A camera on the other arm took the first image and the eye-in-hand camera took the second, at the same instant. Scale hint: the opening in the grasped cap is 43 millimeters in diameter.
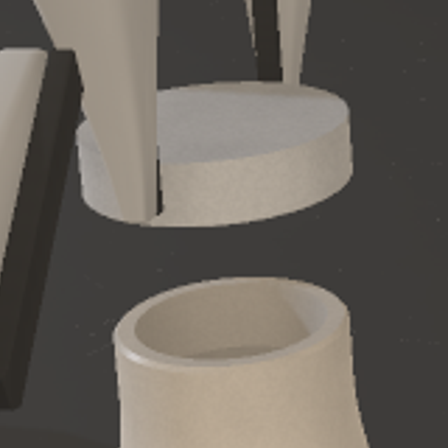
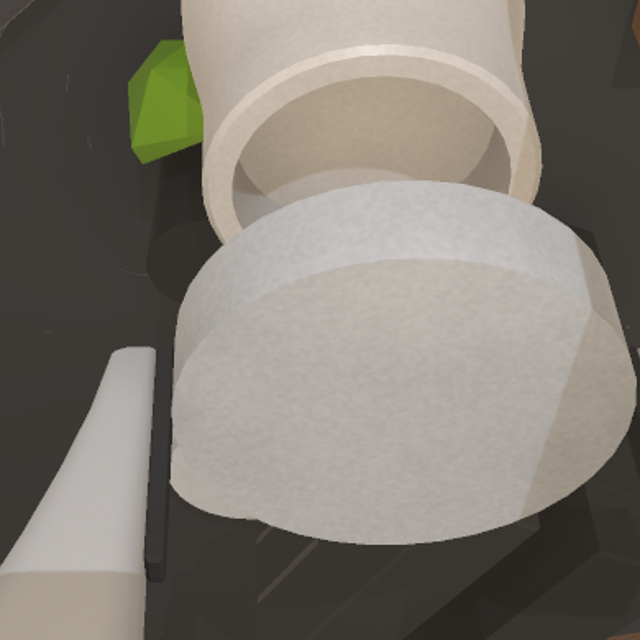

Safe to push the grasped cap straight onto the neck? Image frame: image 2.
Yes. It's lined up and straight, so push it straight on.
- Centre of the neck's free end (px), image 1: (231, 319)
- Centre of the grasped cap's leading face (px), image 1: (218, 180)
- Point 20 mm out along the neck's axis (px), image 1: (222, 213)
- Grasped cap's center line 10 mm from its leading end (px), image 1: (213, 126)
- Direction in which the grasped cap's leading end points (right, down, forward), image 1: [0.07, 0.97, 0.23]
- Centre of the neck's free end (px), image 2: (369, 189)
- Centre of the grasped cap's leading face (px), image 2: (388, 341)
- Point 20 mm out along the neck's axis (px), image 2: (382, 304)
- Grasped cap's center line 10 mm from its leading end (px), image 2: (396, 412)
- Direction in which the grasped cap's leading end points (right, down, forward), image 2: [0.06, -0.73, 0.69]
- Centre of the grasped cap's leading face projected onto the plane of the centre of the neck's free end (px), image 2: (371, 188)
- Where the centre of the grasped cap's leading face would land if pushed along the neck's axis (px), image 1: (230, 318)
